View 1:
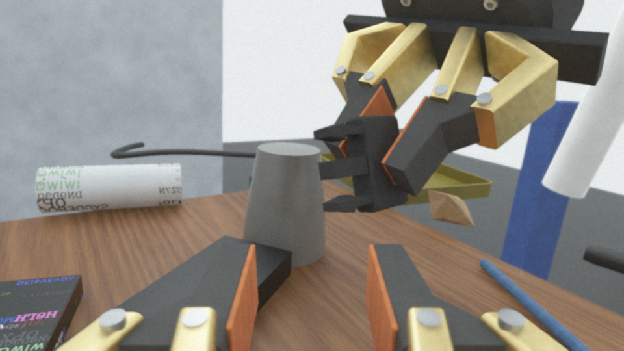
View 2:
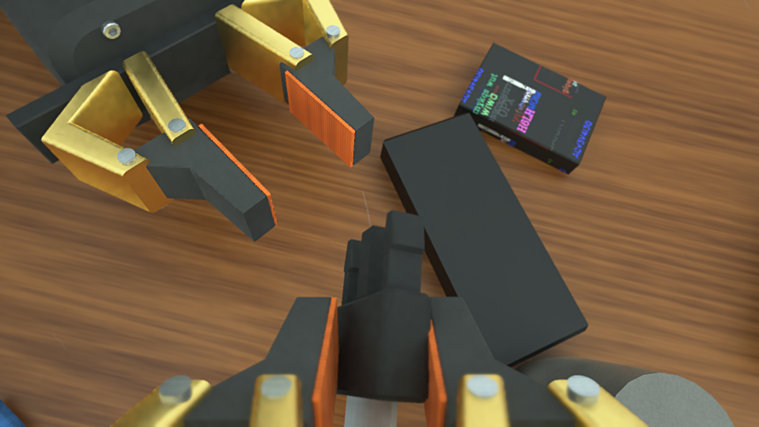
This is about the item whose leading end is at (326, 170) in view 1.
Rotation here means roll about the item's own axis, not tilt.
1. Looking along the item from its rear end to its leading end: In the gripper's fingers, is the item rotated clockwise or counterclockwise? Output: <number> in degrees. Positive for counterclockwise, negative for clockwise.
-24
